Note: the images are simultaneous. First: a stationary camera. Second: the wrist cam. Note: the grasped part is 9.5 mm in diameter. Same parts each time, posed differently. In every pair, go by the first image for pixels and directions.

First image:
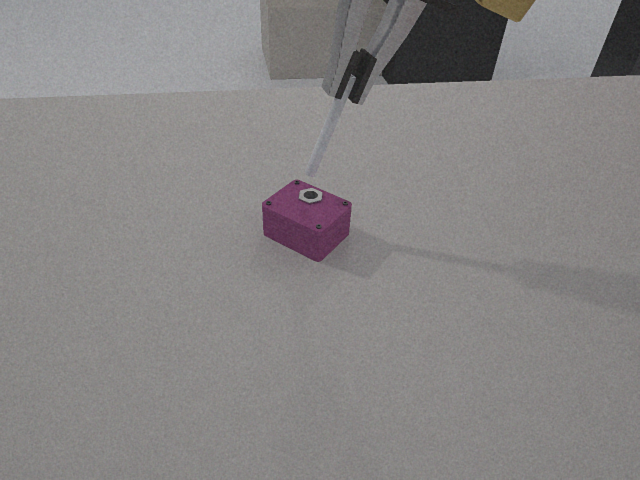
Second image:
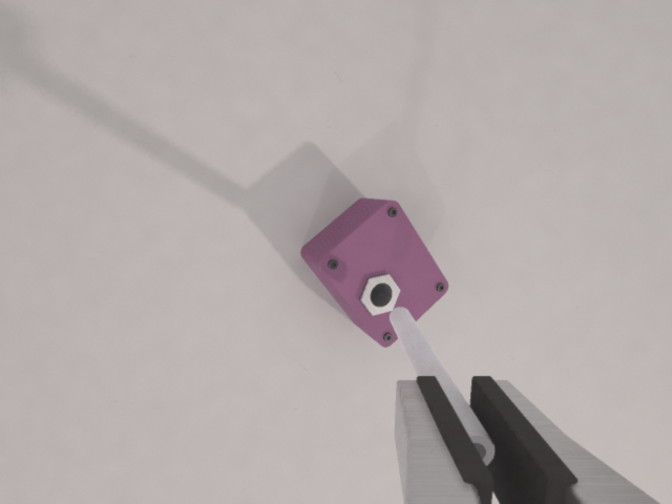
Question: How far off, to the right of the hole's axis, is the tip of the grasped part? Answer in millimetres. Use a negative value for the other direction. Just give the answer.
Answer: -1.2
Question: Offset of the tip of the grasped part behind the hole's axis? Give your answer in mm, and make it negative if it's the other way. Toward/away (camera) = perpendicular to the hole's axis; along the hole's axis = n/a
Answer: 4.9
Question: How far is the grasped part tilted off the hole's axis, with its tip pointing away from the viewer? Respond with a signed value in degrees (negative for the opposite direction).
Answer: -7
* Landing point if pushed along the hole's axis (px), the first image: (309, 191)

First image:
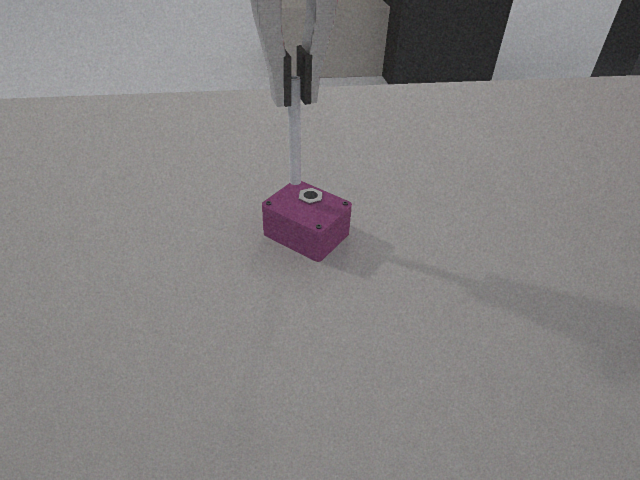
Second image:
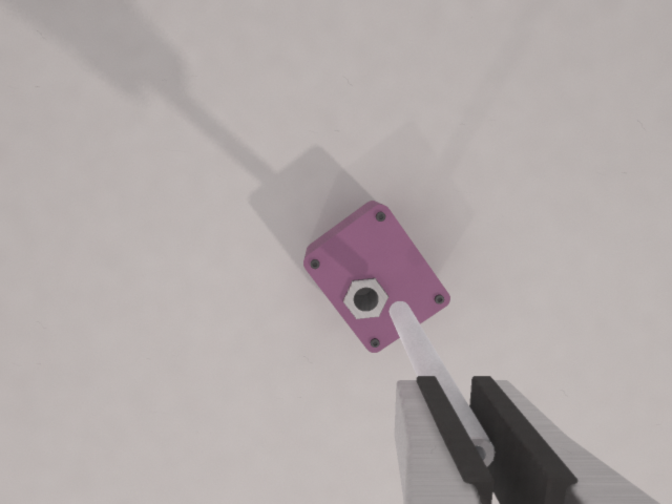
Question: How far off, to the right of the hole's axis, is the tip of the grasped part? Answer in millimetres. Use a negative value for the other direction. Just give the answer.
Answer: -13.0
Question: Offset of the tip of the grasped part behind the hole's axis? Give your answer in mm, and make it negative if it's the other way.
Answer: -3.7
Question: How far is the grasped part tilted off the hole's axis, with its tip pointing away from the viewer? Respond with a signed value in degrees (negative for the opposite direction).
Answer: -2
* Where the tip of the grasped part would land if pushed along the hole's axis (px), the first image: (295, 197)
